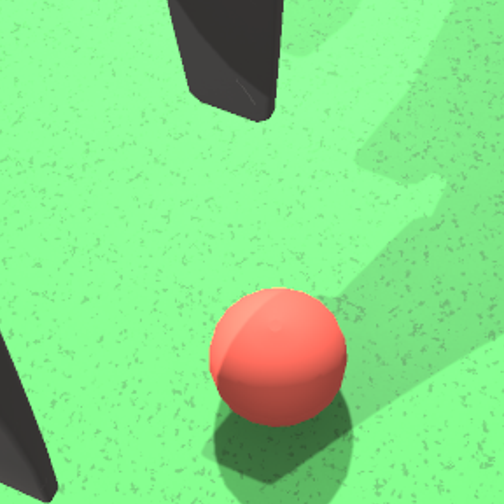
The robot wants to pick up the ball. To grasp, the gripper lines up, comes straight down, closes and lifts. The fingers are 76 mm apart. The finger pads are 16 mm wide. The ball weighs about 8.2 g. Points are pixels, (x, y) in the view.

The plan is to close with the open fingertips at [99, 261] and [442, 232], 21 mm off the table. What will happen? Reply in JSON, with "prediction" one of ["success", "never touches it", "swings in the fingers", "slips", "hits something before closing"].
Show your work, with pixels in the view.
Way in: clear.
Between the pads: nothing. They close 2 mm to the side of it.
Answer: {"prediction": "never touches it"}
